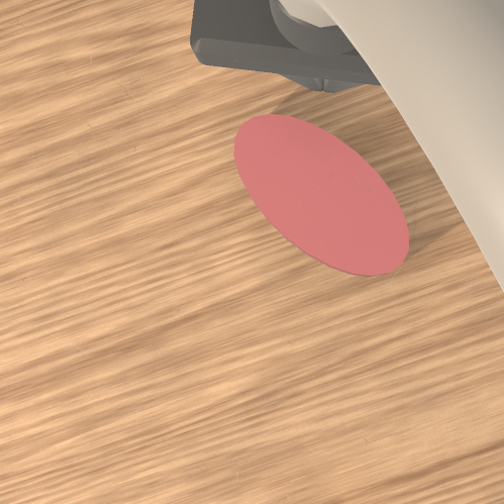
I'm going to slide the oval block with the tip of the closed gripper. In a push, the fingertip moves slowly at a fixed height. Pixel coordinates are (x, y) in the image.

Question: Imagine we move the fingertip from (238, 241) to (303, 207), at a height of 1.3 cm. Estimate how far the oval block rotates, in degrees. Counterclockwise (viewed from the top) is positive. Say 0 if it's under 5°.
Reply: 0
